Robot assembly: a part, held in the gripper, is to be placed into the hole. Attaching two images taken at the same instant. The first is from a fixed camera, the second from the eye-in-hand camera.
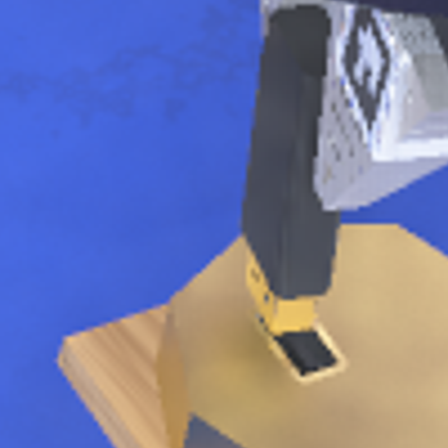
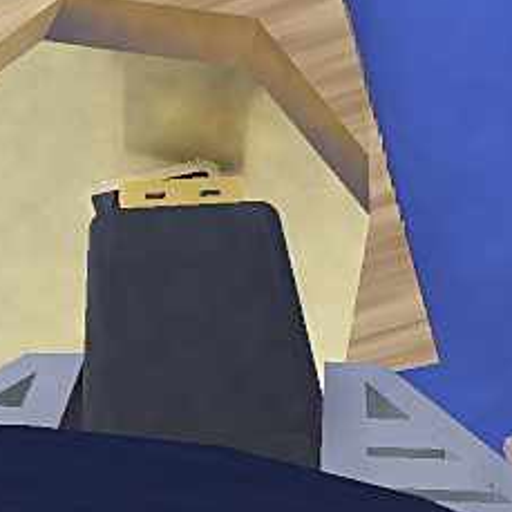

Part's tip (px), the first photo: (278, 305)
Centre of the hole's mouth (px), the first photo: (297, 338)
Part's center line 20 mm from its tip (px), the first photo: (294, 187)
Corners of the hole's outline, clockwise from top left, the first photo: (255, 313), (293, 300), (340, 363), (301, 377)
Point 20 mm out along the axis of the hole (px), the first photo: (327, 237)
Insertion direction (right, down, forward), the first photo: [-0.14, 0.55, 0.82]
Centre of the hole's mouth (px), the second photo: (156, 209)
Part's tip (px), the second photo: (181, 204)
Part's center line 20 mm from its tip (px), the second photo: (192, 310)
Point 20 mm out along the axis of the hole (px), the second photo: (128, 320)
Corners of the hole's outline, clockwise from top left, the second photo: (89, 195), (206, 169), (223, 223), (108, 248)
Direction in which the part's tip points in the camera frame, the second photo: [-0.13, -0.29, 0.95]
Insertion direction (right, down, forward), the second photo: [0.03, -0.33, 0.94]
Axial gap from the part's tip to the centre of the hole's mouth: 0.0039 m
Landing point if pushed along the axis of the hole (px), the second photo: (185, 185)
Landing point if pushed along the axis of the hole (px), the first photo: (272, 324)
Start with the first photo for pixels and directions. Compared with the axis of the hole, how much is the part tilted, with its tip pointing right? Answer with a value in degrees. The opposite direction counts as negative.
6
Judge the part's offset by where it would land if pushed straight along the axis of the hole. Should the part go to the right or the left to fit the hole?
It should go to the right.
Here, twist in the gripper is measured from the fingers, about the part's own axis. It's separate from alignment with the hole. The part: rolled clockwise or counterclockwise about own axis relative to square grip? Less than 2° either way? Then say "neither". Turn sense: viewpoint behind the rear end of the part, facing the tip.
neither
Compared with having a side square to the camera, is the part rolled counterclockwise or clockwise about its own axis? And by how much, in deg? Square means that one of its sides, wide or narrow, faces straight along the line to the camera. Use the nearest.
23° counterclockwise
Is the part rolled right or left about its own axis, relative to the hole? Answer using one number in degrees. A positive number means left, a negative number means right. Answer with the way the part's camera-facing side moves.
15
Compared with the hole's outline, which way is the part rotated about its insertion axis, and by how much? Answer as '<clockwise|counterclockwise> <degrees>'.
clockwise 15
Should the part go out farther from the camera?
No
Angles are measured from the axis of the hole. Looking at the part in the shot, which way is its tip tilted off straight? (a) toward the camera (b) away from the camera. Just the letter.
a
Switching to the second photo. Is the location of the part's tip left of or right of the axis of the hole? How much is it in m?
0.0023 m right
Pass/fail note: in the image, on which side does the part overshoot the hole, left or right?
Right
